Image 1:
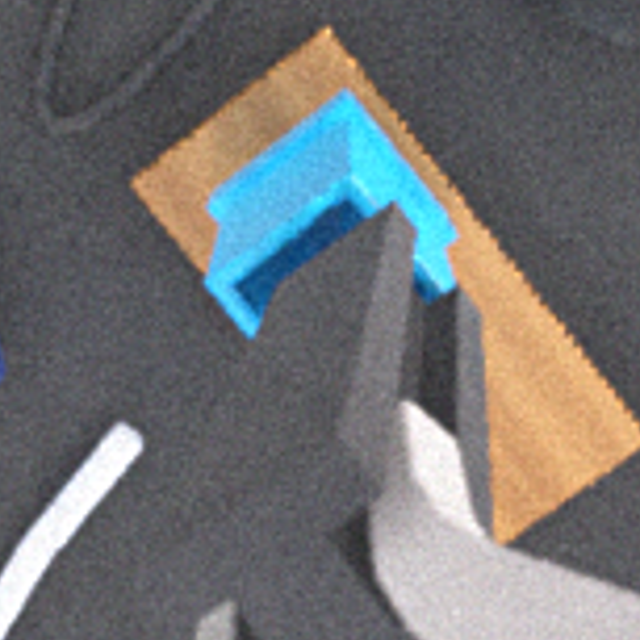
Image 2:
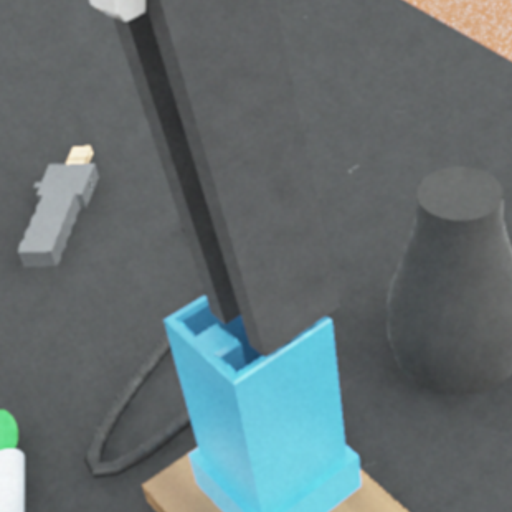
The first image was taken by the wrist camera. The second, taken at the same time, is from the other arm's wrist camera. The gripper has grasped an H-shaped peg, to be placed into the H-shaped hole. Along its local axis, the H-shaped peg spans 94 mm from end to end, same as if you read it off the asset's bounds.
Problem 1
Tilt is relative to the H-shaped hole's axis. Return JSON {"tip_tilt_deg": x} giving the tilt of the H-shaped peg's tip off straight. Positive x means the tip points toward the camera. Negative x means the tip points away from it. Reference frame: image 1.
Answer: {"tip_tilt_deg": -2}
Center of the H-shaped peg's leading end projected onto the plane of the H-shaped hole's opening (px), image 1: (379, 295)
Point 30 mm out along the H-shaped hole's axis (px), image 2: (224, 198)
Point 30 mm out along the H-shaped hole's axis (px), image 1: (337, 373)
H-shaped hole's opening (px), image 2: (247, 318)
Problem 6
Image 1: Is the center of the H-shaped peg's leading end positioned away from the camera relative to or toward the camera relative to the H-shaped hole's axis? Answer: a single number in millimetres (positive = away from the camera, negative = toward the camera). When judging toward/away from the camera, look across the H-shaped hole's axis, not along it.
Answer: -0.1
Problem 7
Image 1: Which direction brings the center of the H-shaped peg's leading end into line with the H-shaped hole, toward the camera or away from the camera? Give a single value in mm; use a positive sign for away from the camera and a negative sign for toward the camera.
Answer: 0.1
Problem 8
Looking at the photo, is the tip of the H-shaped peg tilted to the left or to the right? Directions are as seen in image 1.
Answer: To the right.
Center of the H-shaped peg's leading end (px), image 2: (275, 309)
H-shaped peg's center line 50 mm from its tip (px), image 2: (214, 86)
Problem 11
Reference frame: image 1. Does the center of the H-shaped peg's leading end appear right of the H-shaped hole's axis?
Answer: Yes
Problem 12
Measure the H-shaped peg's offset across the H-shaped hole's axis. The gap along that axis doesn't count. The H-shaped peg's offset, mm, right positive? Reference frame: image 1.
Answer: 5.7 mm
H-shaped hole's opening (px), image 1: (334, 299)
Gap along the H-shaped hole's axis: 1.3 mm
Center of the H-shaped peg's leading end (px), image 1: (380, 298)
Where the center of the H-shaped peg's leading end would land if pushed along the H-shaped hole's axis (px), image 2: (276, 314)
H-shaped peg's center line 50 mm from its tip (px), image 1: (354, 418)
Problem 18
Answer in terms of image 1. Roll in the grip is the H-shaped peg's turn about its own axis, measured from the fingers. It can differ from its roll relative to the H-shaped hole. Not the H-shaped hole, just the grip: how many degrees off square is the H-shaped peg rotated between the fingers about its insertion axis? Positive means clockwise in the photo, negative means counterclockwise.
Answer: 11°
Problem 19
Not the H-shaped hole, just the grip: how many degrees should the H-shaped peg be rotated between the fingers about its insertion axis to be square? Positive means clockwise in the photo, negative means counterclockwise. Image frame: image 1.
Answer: -11°
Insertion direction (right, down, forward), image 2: [0.03, 0.74, 0.68]
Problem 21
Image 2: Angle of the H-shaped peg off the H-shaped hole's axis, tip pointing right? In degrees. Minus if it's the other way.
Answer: 5
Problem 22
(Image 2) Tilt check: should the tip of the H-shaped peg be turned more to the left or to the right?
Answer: left
